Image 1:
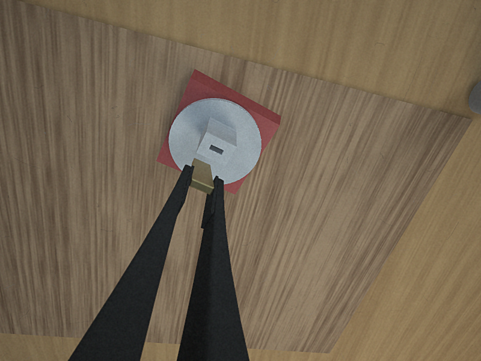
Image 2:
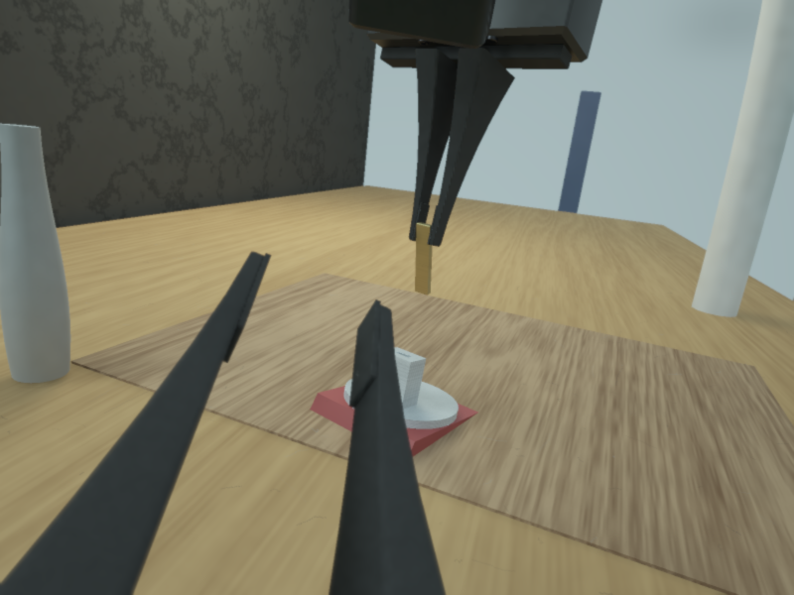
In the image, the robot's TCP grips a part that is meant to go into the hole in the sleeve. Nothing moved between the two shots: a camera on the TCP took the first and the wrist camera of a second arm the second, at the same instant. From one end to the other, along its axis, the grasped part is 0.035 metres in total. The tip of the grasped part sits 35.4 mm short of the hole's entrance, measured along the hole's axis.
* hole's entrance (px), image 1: [216, 149]
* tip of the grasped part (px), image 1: [201, 163]
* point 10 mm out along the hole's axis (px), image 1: [215, 157]
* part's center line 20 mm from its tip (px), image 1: [201, 175]
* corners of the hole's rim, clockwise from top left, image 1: [211, 144], [223, 150], [221, 154], [208, 149]
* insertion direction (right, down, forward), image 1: [-0.02, -0.54, 0.84]
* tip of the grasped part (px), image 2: [422, 292]
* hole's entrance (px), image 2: [403, 354]
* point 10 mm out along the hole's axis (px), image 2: [407, 336]
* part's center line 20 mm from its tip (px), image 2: [423, 254]
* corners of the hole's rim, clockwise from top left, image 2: [395, 352], [399, 351], [411, 356], [408, 357]
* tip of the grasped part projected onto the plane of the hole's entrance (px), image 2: [408, 361]
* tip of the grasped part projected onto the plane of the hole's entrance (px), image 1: [207, 132]

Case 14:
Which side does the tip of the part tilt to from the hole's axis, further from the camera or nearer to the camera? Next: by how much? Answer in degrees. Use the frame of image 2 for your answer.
16° further

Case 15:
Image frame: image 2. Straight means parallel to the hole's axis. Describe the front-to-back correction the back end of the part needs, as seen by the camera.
Leaning away from the camera

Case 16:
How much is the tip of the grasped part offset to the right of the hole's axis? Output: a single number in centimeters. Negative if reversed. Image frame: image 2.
0.33

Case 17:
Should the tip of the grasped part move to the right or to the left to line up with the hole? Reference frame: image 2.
left

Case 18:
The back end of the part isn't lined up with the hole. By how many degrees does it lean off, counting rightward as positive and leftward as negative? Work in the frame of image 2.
-9°

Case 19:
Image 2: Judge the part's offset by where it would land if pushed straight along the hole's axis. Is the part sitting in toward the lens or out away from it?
in
